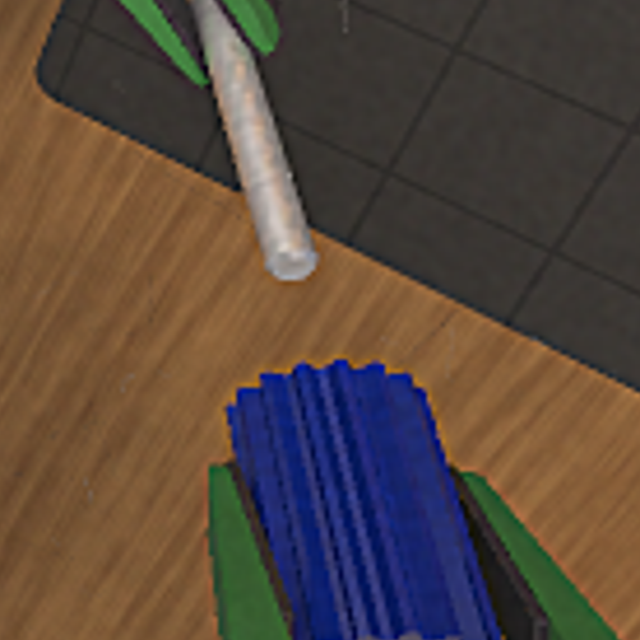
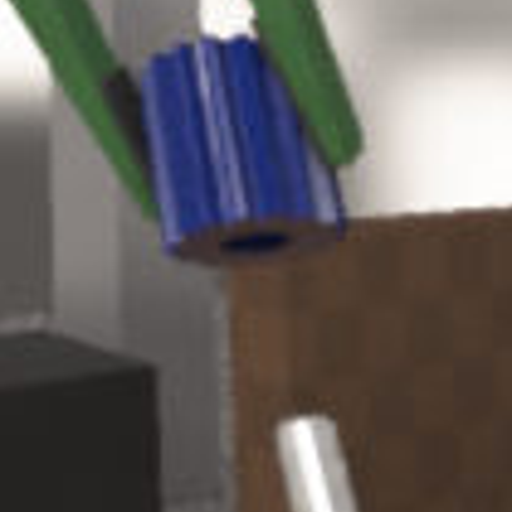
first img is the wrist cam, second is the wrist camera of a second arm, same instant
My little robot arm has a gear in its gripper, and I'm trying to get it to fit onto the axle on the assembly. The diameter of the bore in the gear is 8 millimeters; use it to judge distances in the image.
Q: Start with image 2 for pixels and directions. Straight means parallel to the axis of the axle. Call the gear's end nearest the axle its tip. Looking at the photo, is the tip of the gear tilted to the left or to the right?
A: To the left.

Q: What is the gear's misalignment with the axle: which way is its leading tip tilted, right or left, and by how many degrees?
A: Left, 3.1 degrees

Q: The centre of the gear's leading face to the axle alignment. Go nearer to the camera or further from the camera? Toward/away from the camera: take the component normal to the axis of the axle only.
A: Further
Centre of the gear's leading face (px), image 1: (325, 407)
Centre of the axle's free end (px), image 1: (293, 269)
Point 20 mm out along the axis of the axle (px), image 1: (354, 466)
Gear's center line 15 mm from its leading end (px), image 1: (369, 588)
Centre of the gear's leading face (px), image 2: (256, 243)
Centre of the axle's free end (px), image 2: (302, 422)
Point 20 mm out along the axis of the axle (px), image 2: (258, 240)
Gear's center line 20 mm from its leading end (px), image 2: (225, 77)
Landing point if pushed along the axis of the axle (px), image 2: (296, 407)
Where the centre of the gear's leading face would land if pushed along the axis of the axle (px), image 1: (274, 239)

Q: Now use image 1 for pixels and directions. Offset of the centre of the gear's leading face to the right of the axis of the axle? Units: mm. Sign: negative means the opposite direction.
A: -1
